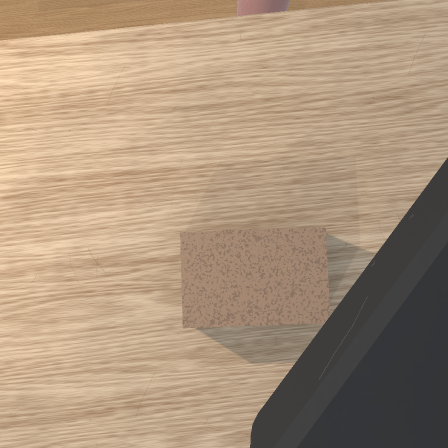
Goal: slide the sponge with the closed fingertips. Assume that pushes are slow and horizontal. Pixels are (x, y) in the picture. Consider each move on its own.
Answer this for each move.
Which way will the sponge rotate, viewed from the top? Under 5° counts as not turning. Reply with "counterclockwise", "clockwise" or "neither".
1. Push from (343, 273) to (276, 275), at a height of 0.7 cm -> neither
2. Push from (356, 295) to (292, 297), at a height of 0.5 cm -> clockwise
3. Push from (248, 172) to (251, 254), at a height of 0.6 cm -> neither
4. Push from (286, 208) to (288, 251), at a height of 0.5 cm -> clockwise
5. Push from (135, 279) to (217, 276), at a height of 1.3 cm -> neither
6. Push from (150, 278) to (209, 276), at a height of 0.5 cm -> neither
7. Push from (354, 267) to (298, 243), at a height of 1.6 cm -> counterclockwise
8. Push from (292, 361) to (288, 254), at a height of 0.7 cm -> counterclockwise
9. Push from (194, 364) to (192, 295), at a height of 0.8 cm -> clockwise
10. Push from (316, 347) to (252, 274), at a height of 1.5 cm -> counterclockwise
